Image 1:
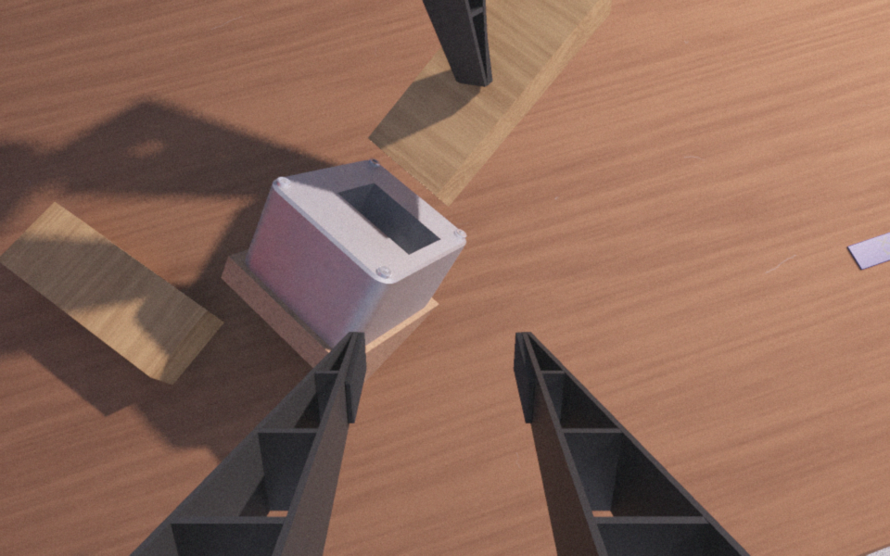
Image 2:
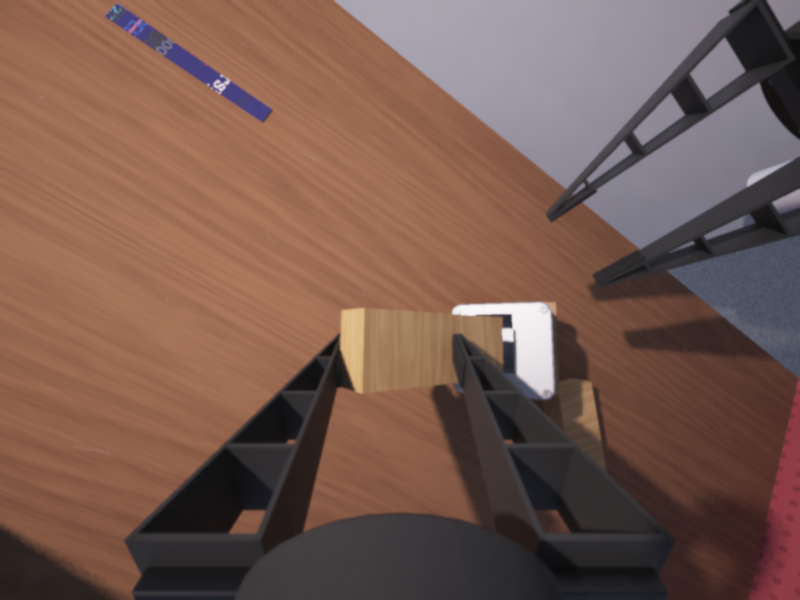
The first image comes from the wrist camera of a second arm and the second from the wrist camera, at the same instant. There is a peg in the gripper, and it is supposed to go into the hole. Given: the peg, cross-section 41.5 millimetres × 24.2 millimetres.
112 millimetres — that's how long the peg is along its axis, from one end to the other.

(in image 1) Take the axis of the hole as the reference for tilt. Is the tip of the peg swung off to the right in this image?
No.
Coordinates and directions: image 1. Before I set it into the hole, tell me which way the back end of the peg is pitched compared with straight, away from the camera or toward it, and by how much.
Away from the camera by 25°
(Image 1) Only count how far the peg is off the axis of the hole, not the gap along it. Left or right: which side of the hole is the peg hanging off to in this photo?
left
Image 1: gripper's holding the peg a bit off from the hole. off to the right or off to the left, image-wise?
to the left
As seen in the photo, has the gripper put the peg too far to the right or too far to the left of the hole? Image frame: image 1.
It has put it too far to the left.
